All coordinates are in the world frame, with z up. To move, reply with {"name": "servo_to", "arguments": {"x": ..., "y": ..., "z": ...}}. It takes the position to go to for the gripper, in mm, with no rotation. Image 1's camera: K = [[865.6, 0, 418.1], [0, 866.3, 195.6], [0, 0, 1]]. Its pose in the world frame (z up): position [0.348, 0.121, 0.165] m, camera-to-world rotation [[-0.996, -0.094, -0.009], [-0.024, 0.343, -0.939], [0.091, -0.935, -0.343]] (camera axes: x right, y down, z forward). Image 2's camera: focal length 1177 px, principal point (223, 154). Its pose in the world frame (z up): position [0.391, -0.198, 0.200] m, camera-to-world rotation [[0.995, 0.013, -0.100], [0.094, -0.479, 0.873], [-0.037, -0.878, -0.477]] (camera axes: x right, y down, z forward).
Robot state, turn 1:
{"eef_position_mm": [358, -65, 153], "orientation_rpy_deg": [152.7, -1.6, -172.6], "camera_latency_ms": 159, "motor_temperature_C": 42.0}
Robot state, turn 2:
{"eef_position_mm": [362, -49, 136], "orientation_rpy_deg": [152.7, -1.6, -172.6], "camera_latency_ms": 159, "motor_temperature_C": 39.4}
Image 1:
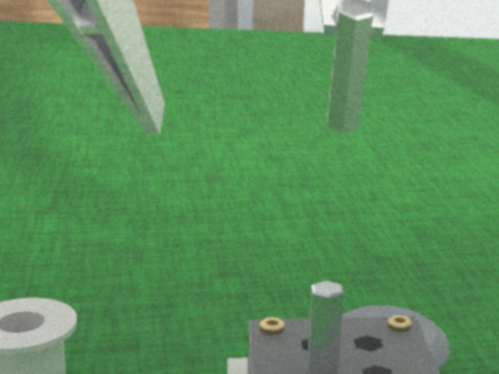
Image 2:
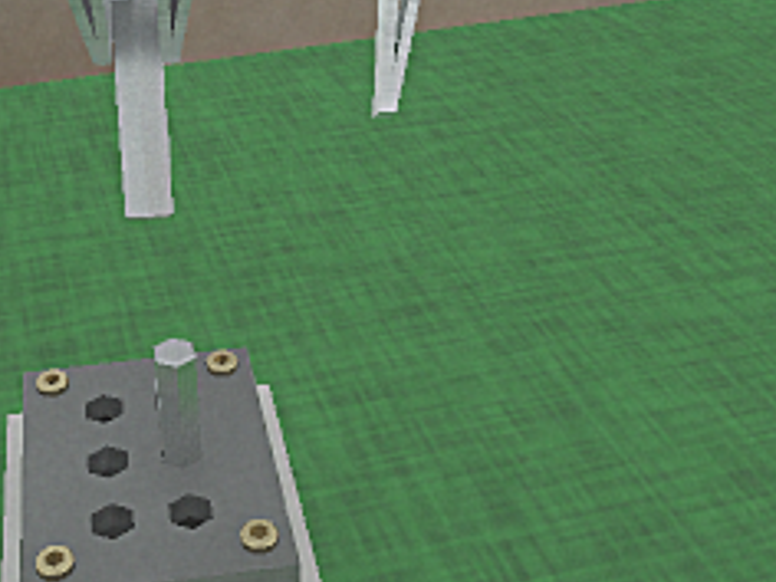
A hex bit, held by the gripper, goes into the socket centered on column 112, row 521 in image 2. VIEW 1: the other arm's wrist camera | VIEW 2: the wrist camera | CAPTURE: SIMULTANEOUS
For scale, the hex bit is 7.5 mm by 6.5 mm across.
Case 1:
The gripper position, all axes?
[362, -49, 136]
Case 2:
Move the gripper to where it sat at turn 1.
{"name": "servo_to", "arguments": {"x": 358, "y": -65, "z": 153}}
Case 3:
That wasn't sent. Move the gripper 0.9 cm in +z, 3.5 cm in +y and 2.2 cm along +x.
{"name": "servo_to", "arguments": {"x": 384, "y": -14, "z": 145}}
